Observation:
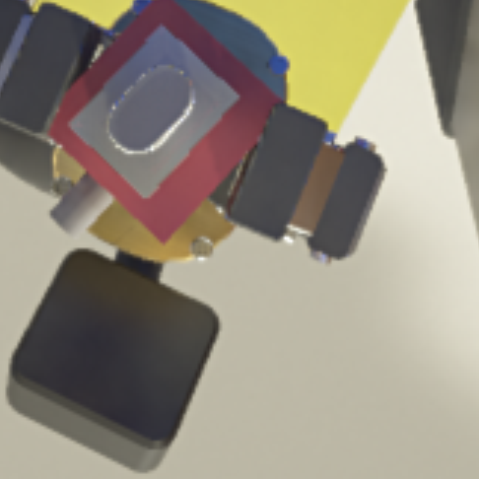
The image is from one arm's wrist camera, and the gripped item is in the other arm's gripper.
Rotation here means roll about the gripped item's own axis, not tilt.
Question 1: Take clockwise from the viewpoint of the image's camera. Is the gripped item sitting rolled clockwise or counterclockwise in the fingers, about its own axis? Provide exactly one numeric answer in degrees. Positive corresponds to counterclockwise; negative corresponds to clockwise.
-20
